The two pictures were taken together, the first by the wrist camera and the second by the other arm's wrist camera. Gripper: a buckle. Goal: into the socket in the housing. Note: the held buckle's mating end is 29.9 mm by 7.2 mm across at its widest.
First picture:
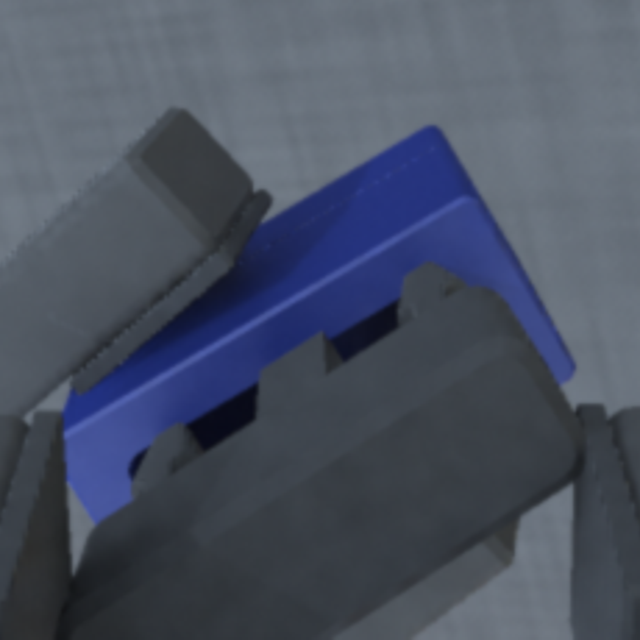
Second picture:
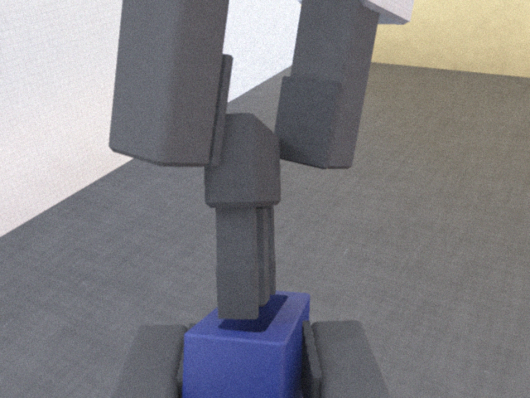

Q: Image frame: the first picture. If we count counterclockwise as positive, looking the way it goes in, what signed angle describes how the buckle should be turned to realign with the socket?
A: -2°
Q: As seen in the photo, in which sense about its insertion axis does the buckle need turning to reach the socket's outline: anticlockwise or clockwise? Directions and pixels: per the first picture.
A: clockwise
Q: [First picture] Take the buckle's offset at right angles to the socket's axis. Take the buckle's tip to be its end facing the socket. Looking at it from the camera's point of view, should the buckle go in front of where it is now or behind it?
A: behind
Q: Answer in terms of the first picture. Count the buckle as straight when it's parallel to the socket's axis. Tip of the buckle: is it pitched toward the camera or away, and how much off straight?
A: Away, 4°
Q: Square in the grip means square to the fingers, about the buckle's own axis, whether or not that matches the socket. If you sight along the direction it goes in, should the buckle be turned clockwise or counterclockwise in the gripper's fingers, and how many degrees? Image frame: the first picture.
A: Clockwise, 32 degrees
